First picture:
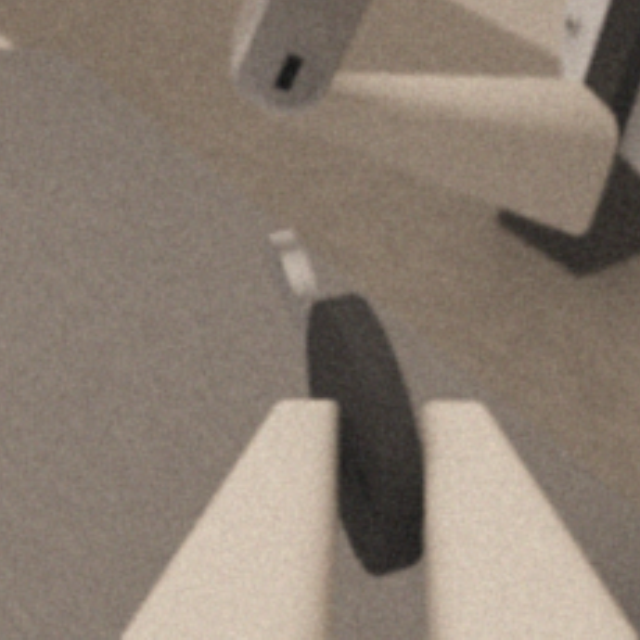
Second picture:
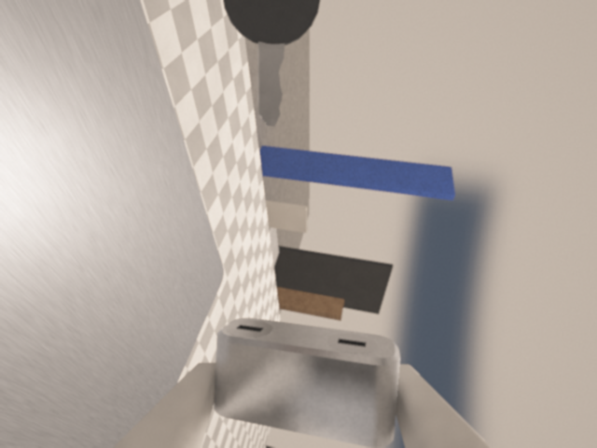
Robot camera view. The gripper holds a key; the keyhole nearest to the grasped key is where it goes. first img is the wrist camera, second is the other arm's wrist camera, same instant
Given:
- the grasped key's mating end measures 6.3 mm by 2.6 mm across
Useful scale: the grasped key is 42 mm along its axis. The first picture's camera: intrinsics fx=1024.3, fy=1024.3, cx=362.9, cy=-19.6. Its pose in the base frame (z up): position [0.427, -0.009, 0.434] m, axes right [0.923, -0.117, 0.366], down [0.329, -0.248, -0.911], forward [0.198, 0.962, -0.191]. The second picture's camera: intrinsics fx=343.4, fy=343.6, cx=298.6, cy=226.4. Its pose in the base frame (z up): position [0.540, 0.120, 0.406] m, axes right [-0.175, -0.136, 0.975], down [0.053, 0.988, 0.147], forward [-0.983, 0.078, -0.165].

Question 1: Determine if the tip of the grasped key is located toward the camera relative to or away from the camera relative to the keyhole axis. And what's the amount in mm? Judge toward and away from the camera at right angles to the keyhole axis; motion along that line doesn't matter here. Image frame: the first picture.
Toward, 3.1 mm

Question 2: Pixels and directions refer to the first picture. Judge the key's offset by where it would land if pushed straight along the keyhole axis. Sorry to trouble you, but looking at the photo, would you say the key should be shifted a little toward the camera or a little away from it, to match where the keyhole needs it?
away

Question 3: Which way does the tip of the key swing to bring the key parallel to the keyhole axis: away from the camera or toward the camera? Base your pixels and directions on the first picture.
Away

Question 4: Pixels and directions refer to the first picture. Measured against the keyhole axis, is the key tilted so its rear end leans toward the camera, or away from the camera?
Away

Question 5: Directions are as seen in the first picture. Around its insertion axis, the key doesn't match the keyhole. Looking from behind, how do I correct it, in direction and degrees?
Clockwise by 25°

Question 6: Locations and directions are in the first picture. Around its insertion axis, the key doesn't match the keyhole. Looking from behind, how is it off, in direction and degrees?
Counter-clockwise by 25°

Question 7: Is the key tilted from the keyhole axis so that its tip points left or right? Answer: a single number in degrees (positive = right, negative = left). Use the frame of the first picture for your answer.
-14

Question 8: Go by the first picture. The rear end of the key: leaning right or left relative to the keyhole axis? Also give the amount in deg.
Right, 14°

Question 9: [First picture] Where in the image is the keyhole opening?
[288, 73]

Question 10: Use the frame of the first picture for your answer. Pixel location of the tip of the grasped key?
[274, 233]

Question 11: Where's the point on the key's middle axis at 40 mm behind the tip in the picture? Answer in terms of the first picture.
[397, 512]

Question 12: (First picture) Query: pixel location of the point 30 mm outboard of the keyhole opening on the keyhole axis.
[292, 159]

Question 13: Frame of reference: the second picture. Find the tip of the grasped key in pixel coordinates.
[270, 125]

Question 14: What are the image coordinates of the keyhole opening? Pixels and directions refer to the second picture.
[249, 328]

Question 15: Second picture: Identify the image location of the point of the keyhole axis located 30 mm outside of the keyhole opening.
[255, 214]

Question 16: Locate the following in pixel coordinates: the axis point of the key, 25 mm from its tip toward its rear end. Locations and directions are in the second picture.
[271, 17]

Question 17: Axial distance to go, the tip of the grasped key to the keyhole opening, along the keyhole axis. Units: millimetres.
53.5 mm

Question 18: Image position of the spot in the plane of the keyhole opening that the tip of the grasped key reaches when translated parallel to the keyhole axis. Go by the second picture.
[260, 324]

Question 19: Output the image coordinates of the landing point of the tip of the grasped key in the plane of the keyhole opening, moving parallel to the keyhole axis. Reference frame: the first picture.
[272, 56]

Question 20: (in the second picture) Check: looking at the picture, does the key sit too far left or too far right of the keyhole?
Too far right

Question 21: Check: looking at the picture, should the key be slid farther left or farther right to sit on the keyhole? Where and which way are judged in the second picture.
Farther left

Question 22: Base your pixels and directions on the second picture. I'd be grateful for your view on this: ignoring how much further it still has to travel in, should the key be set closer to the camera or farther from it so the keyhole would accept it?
closer

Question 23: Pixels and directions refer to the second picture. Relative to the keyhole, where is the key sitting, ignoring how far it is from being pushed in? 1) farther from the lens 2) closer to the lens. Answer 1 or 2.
1

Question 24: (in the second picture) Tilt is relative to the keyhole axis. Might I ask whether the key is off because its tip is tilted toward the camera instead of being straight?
No
